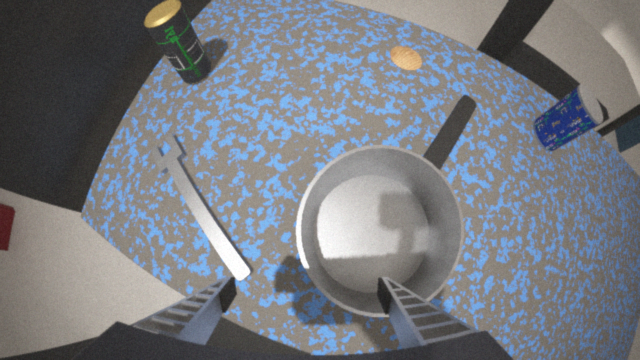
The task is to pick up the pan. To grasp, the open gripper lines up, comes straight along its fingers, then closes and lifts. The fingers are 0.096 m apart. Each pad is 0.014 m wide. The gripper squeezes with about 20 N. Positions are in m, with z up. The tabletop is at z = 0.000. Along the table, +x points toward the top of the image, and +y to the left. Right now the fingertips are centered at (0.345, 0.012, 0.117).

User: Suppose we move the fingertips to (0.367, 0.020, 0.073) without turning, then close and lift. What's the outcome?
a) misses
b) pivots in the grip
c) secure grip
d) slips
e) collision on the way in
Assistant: a
